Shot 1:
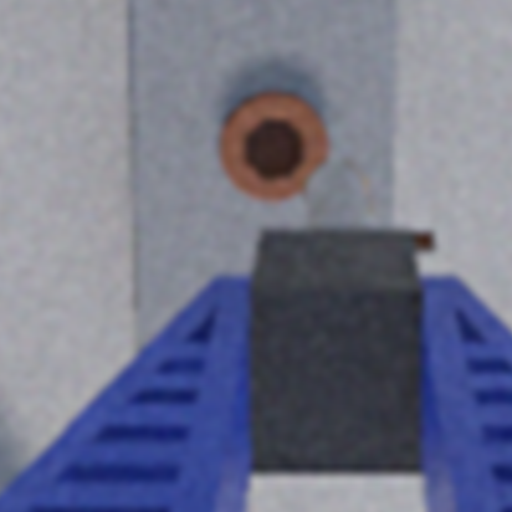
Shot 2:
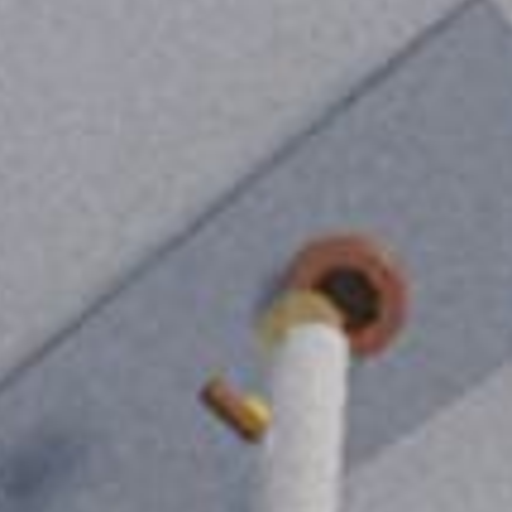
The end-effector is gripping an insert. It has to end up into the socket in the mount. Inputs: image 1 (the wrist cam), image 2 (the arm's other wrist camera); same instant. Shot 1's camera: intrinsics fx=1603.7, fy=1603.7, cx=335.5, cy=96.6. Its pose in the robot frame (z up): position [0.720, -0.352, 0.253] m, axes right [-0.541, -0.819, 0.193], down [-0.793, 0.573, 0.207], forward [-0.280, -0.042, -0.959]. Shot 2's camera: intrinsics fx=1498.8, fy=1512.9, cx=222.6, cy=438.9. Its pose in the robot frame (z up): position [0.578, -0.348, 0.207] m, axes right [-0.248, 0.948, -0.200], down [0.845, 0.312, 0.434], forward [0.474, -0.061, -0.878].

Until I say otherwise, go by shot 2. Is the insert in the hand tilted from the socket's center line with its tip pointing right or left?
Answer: Left
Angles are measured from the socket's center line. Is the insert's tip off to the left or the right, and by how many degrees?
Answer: The left, 8.3°
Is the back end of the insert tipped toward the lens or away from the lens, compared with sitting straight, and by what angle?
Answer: Away from the lens, 7.8°
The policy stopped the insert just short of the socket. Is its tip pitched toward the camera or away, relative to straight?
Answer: Its tip is pitched toward the camera.
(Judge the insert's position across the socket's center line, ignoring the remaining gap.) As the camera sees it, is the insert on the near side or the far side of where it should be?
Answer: the near side
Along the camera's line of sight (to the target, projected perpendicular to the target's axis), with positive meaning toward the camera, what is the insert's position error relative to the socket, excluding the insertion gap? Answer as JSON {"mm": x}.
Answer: {"mm": 4}
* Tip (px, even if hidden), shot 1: [336, 192]
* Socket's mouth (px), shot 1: [275, 148]
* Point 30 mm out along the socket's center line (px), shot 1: [311, 202]
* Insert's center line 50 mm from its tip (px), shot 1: [336, 298]
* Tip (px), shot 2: [302, 324]
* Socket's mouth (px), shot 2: [343, 302]
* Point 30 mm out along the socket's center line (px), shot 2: [309, 397]
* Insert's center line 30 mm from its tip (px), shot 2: [285, 481]
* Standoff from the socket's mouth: 21 mm
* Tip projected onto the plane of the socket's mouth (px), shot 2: [326, 265]
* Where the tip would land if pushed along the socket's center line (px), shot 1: [309, 156]
